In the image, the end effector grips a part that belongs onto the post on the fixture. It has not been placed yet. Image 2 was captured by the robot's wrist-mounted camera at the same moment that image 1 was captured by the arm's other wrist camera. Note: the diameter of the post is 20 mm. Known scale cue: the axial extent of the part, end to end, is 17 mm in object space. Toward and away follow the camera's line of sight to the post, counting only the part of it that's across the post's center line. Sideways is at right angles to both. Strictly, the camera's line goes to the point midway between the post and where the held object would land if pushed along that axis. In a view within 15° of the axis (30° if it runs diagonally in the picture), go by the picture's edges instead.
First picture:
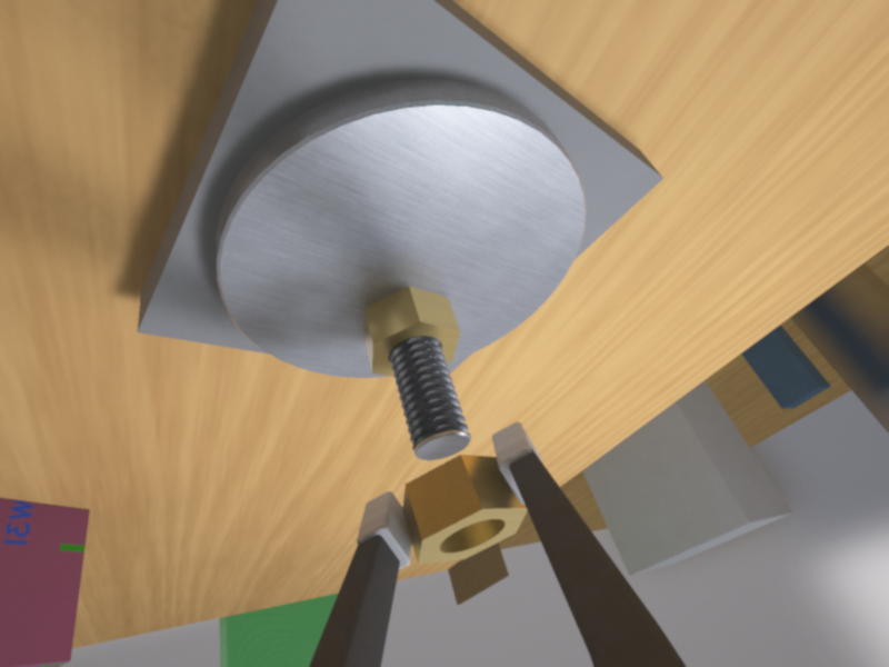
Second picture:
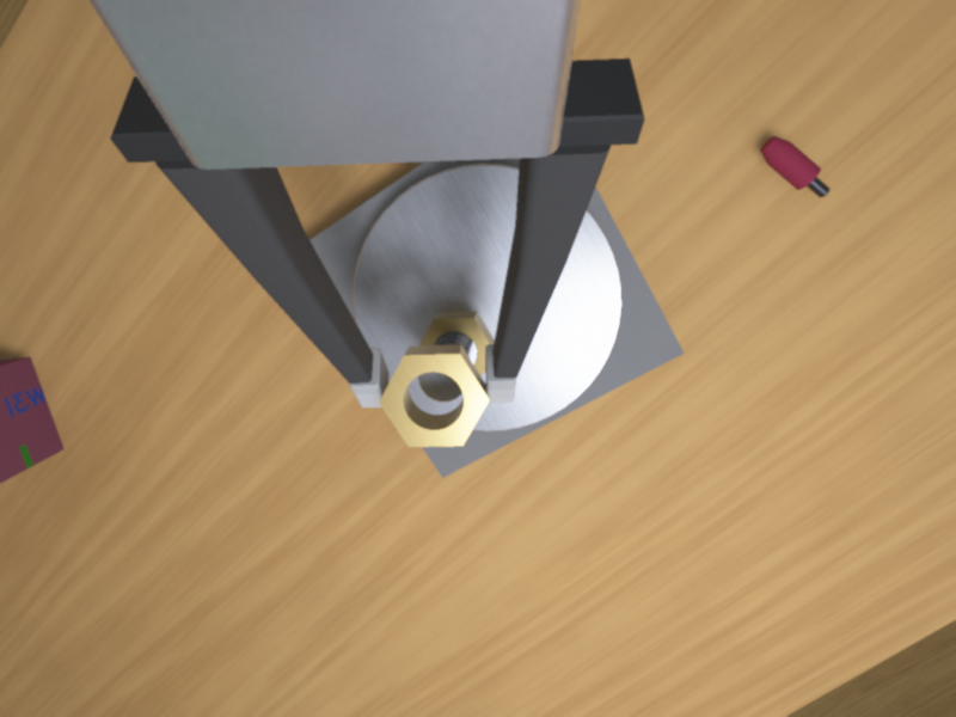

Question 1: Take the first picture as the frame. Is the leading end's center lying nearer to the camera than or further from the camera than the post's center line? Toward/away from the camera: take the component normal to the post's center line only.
nearer

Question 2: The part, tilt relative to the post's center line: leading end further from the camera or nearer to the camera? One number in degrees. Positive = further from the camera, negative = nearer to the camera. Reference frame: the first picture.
5

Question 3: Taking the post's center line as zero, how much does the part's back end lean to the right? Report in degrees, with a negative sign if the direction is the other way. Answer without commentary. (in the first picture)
4

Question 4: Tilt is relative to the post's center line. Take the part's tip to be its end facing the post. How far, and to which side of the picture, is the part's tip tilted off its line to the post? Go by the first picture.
4° to the left
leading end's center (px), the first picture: (453, 484)
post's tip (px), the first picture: (443, 448)
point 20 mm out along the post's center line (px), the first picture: (460, 507)
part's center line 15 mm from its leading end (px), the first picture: (470, 529)
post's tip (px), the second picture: (442, 379)
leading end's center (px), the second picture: (437, 388)
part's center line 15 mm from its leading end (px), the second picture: (434, 399)
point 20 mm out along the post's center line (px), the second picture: (434, 397)
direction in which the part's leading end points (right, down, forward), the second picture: [0.00, -0.22, 0.98]
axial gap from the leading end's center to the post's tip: 12.6 mm
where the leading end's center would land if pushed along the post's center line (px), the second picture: (442, 377)
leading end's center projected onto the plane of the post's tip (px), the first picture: (442, 447)
